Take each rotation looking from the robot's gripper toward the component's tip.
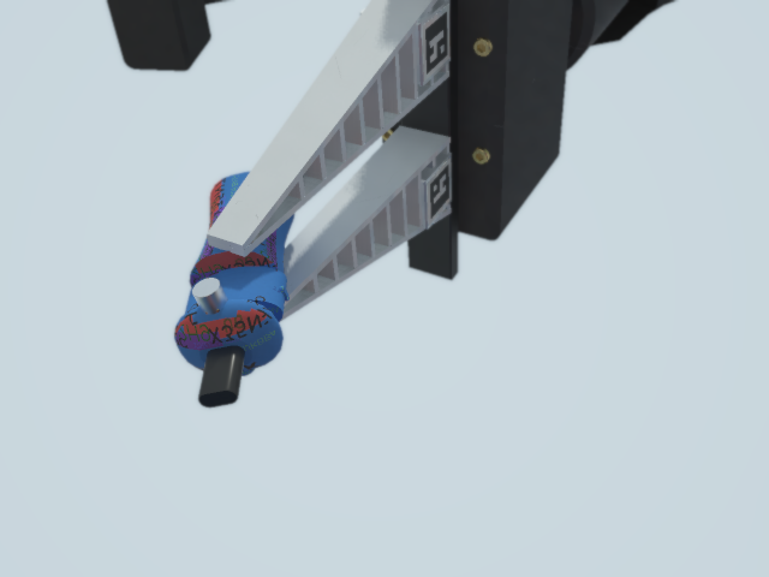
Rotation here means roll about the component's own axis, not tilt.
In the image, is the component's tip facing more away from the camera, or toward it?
Toward

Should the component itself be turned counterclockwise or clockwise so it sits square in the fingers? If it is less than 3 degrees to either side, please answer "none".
Counterclockwise
